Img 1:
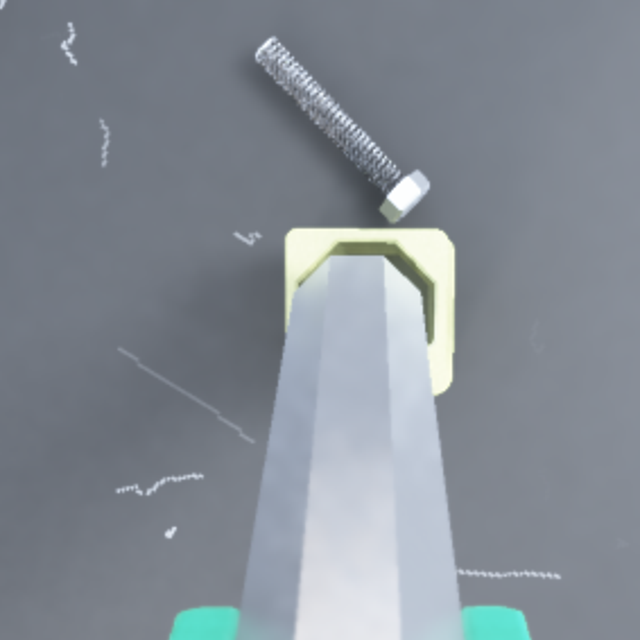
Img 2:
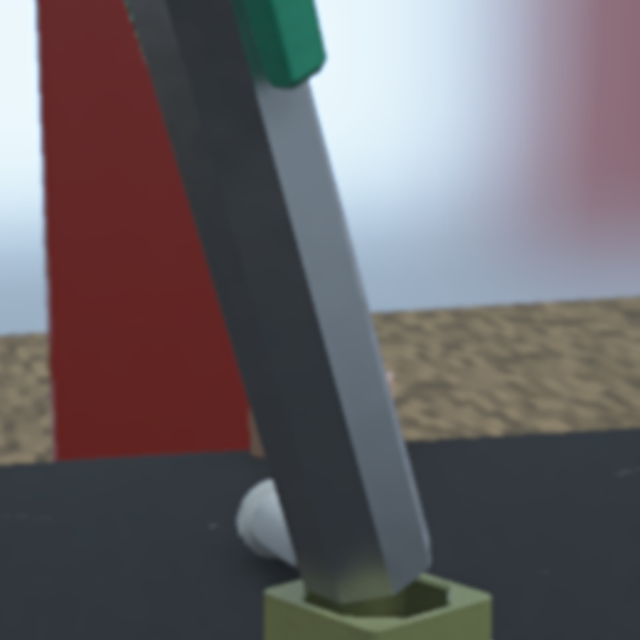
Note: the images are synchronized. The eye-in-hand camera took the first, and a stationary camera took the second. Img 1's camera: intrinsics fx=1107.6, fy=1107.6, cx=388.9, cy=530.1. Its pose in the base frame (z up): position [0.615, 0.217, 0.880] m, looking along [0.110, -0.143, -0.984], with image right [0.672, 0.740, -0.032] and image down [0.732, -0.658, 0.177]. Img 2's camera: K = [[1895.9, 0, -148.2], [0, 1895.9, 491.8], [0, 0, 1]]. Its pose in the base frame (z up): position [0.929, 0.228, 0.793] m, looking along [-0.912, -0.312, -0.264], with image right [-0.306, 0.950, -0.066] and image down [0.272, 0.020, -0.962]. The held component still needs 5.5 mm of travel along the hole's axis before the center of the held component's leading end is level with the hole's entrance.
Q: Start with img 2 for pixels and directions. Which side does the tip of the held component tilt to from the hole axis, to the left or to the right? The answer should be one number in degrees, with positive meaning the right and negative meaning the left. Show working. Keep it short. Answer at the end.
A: Tip at (366, 563)
50 mm back along its center line: (296, 314)
If it were straight, that would be at (368, 276)
The difference has a component of 69.6 px to the left
At about 6.3 px/mm, that's 69.6 / 6.3 = 11.0 mm
Its rear end leans asin(11.0 / 50) = 13° that way, so its tip points to the right
Answer: +13
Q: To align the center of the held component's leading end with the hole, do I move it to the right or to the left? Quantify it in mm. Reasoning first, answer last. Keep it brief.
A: Tip at (366, 563), hole at (376, 593)
Gap along the axis ≈ 5.5 mm
Pushed straight in, it lands at (366, 593)
Its miss has a component of 9.7 px to the left
Scale that way ≈ 5.97 px/mm
Offset = 9.7 / 5.97 = 1.6 mm
Answer: Right, 1.6 mm
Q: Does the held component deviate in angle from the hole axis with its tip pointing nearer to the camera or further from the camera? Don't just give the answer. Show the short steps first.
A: If it were straight, the held component would be seen about 72° from end-on
It's seen about 56° from end-on
Its rear end leans 72 - 56 = 16° nearer to the camera, so its tip points further from the camera
Answer: Further
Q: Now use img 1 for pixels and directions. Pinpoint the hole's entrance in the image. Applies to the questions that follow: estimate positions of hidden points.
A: (366, 312)
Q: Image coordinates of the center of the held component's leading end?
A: (357, 317)
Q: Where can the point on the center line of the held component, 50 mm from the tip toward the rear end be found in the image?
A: (354, 452)
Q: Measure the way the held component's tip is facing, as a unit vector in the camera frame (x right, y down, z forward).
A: [-0.02, -0.52, 0.85]
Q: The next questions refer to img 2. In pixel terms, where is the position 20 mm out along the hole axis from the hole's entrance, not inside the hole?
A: (377, 483)
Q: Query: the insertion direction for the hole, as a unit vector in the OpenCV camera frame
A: [0.07, 0.96, 0.26]
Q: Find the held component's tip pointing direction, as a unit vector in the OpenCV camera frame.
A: [0.35, 0.82, 0.45]
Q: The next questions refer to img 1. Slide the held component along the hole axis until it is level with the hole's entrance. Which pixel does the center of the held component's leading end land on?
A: (359, 318)
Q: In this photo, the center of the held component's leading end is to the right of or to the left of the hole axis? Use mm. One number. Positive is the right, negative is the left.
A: -1.2
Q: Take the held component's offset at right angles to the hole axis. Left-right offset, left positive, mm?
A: 1.2 mm
